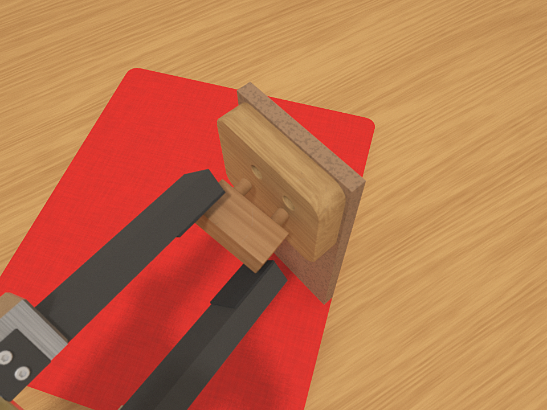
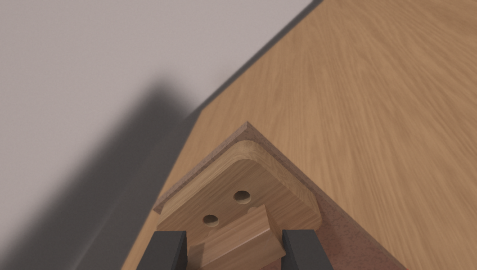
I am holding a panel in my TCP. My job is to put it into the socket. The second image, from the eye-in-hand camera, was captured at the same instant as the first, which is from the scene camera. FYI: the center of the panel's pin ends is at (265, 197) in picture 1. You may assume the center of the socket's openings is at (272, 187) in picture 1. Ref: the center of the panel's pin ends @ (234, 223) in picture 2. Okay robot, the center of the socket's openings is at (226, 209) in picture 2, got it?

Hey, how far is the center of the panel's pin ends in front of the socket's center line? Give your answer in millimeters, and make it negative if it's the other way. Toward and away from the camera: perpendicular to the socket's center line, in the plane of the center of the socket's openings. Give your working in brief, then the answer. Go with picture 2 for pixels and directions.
Picture 2: leading end at (234, 223), socket at (226, 209)
Picture 1: leading end at (265, 197), socket at (272, 187)
Let g be the gap along the axis, d the offset away from picture 2's camera, and s the offset to the right in picture 2
s ≈ 5.1 mm
In picture 2 it looks 6.9 mm out along the axis: 0.69 g + 0.72 d - 0.02 s = 6.9
In picture 1 it looks 6.0 mm out along the axis: 0.94 g + 0.3 d + 0.14 s = 6.0
Solving: g = 3.6 mm, d = 6.2 mm
So: -6.2

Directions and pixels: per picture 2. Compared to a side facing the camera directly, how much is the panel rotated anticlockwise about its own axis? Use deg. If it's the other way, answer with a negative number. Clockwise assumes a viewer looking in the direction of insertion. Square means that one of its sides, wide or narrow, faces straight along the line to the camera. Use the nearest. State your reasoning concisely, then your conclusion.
Across its leading end, its midline runs from (209, 237) to (259, 209)
Square to the camera, that would run from (204, 224) to (263, 223)
So it's rolled about 32° anticlockwise
So: +32

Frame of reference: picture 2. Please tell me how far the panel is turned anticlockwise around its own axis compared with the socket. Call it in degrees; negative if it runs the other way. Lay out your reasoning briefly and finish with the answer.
Across its leading end, its midline runs from (209, 237) to (259, 209)
Matched to the socket, that would run from (213, 242) to (255, 204)
So it's rolled about 13° clockwise
So: -13

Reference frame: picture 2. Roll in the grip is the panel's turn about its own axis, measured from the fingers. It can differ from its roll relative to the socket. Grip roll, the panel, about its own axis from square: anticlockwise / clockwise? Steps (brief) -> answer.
Across its leading end, its midline runs from (209, 237) to (259, 209)
Square in the fingers, that would run from (204, 224) to (263, 223)
So it's rolled about 32° anticlockwise
So: Anticlockwise

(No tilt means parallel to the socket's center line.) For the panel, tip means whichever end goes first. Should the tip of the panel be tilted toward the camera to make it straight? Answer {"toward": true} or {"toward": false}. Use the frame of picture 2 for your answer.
{"toward": true}

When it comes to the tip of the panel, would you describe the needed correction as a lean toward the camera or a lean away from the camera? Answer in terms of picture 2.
Toward
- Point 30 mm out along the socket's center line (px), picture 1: (226, 222)
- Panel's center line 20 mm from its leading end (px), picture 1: (242, 222)
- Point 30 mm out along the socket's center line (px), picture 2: (220, 257)
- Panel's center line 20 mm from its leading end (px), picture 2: (234, 246)
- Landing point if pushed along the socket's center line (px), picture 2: (234, 218)
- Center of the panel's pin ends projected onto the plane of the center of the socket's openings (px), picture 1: (270, 193)

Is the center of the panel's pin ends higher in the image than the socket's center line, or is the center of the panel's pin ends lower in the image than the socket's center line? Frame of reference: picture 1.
Lower
